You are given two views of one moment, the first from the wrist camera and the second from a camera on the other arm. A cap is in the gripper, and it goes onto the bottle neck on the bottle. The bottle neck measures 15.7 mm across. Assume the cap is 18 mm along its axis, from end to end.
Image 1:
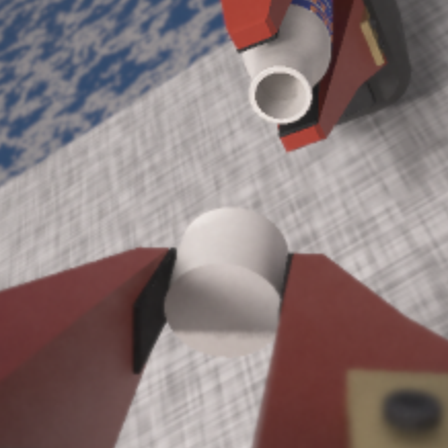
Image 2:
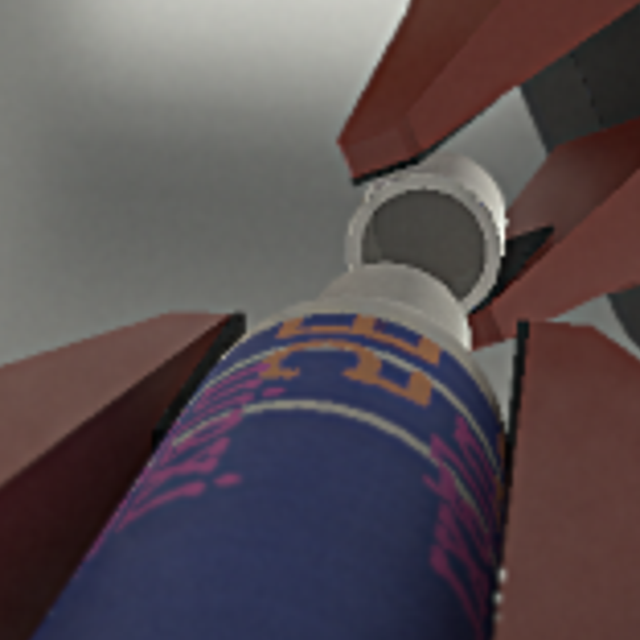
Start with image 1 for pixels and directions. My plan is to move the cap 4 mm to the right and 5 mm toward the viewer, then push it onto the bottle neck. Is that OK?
Yes. It's already straight, so go ahead.
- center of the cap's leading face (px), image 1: x=234, y=252
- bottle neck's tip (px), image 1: x=280, y=96
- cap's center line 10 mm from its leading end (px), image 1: x=228, y=284
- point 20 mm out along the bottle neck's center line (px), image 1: x=275, y=132
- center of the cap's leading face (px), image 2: x=423, y=251
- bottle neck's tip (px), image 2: x=387, y=343
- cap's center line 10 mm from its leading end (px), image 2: x=429, y=233
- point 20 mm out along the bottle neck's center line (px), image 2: x=406, y=288
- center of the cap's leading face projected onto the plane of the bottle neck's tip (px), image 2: x=370, y=407
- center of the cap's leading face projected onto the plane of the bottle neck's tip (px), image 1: x=260, y=109
